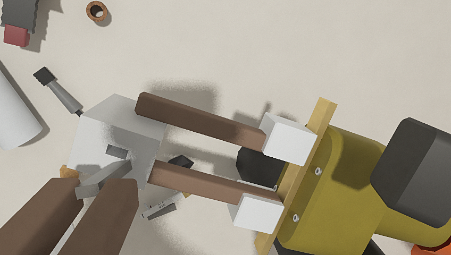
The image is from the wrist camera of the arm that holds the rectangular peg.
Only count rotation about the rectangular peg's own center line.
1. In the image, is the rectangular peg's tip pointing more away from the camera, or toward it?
Away
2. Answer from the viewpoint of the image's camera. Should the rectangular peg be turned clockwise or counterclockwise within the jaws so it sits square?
Clockwise
